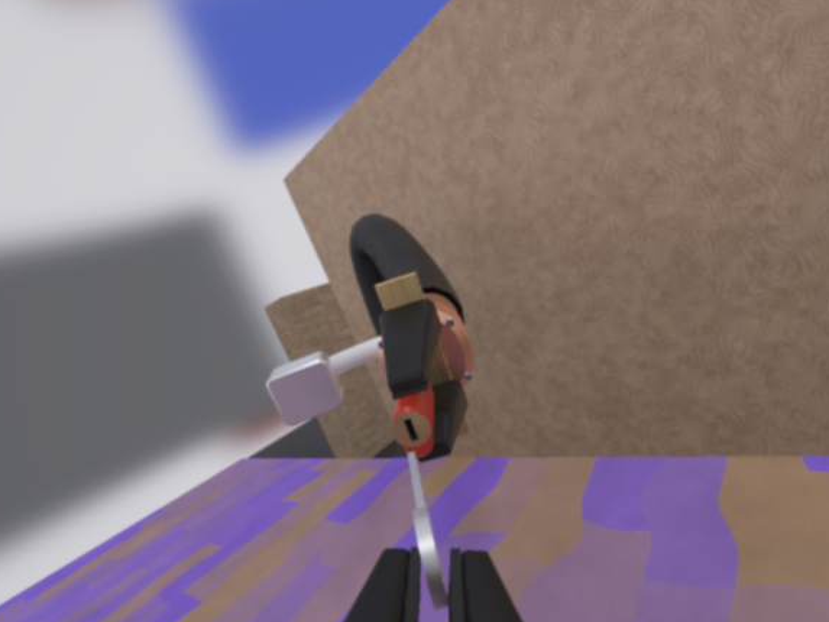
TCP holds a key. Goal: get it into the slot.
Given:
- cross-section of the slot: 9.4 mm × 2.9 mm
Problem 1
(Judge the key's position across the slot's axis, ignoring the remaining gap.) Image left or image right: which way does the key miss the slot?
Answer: Image right
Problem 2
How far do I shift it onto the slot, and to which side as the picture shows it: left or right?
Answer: 2 mm to the left
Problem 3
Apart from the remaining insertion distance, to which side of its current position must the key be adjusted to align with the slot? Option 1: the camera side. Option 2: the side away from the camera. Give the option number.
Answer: 1
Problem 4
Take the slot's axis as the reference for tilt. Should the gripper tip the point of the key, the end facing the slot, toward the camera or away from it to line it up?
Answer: Toward the camera
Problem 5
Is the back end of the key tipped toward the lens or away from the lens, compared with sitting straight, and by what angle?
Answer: Toward the lens, 5°
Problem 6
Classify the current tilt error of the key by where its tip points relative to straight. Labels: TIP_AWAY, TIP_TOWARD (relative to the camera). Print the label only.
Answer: TIP_AWAY
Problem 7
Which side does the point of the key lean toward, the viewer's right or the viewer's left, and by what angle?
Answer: The viewer's left, 9°
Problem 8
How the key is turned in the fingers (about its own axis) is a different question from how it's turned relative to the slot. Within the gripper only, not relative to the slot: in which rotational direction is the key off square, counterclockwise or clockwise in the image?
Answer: Counterclockwise
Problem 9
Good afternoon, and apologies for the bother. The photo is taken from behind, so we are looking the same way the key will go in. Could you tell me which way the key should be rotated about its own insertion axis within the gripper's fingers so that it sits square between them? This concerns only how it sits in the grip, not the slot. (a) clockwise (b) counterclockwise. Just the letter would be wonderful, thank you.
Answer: a
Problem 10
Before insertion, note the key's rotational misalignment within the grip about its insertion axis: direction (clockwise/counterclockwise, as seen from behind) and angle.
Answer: Counterclockwise, 14°
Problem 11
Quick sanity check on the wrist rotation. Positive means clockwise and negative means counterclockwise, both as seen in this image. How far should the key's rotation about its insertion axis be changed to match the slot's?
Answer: -6°
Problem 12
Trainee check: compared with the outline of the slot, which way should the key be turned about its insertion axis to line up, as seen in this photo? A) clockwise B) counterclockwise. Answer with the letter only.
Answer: B
